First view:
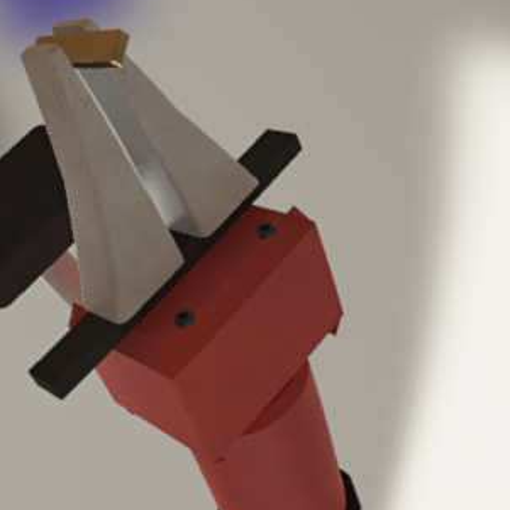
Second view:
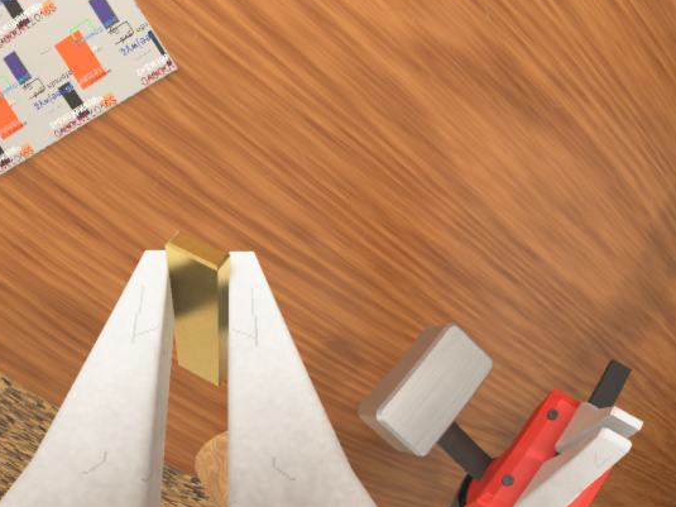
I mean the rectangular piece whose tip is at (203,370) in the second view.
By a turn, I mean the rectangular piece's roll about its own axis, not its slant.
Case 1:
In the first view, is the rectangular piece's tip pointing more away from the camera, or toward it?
toward

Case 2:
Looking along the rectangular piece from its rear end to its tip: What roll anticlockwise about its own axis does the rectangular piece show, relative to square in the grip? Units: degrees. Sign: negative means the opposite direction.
-31
